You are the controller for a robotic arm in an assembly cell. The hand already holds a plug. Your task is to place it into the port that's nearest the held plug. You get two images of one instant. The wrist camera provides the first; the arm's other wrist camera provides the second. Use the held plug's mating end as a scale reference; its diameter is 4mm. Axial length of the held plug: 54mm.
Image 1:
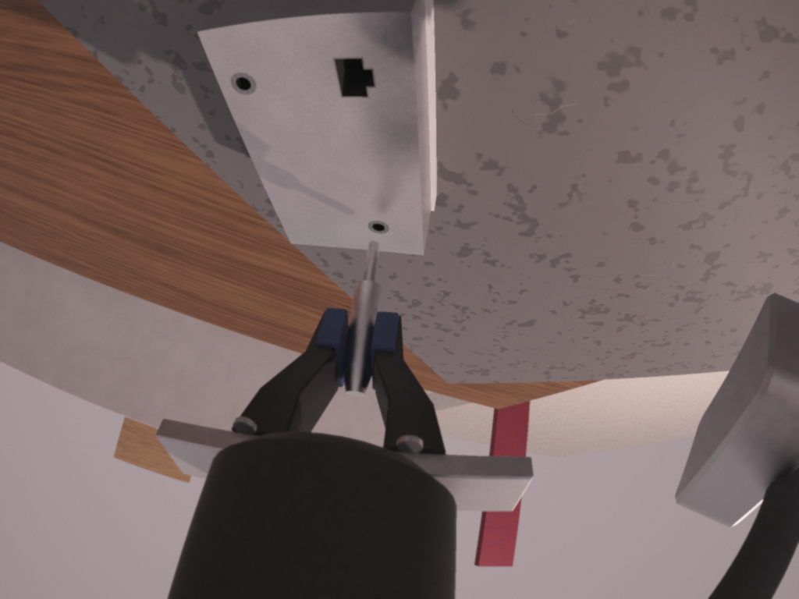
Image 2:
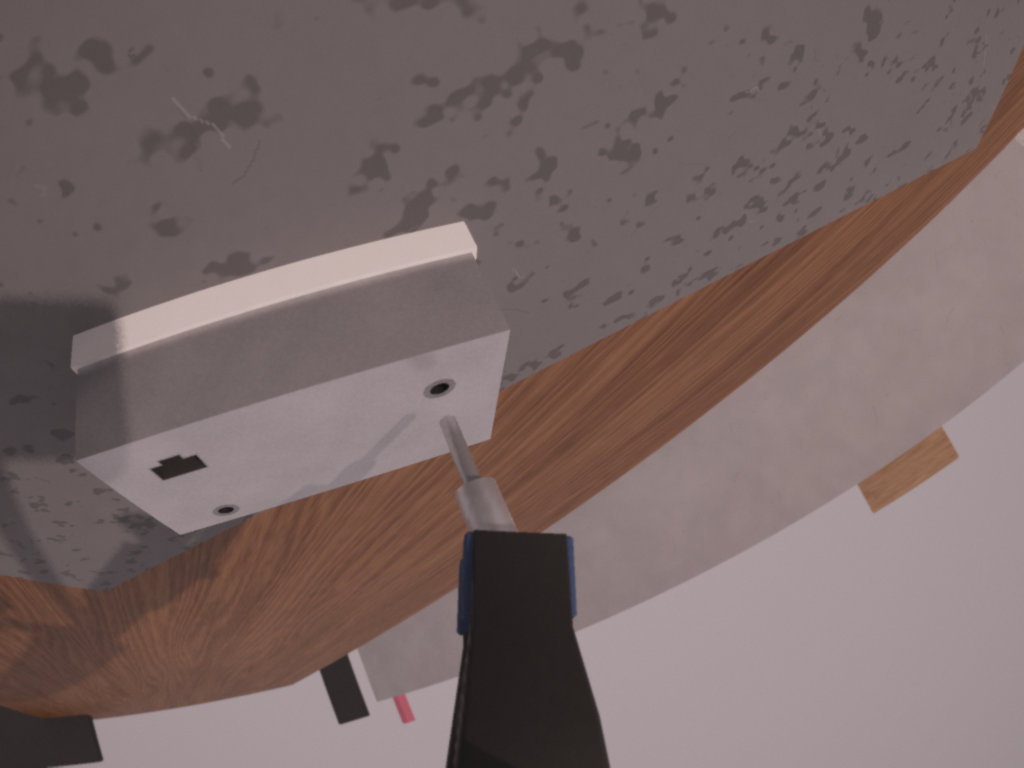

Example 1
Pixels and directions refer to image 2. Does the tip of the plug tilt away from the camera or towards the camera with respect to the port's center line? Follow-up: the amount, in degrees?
away, 4.8 deg
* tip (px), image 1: (374, 242)
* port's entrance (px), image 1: (378, 227)
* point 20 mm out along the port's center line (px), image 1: (367, 273)
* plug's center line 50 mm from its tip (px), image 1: (356, 380)
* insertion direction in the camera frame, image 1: [0.16, -0.88, 0.45]
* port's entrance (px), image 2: (439, 388)
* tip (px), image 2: (446, 418)
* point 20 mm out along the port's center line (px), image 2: (470, 465)
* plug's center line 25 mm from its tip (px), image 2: (487, 517)
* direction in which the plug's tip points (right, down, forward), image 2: [-0.38, -0.77, 0.50]
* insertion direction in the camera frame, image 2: [-0.38, -0.82, 0.43]
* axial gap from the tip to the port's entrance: 7.8 mm
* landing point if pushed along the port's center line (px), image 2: (435, 389)
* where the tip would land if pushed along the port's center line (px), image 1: (378, 225)
